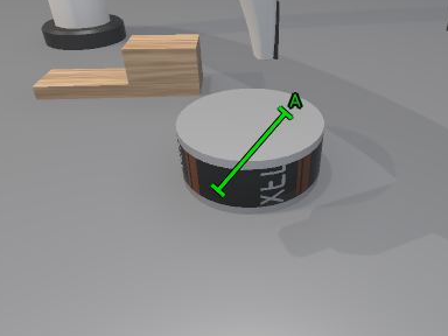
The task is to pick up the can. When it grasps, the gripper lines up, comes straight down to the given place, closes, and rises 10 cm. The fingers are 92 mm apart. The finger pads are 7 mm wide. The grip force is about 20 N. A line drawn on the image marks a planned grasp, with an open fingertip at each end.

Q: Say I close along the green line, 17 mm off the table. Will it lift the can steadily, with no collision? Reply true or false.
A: true
